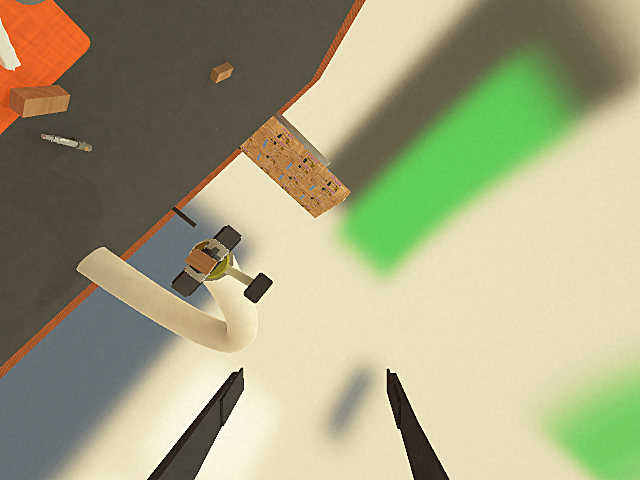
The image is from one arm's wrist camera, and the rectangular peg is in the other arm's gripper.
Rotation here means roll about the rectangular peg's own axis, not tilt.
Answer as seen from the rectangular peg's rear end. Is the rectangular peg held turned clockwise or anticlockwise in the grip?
clockwise

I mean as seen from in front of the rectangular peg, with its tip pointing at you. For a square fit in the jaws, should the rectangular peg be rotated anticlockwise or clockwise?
clockwise
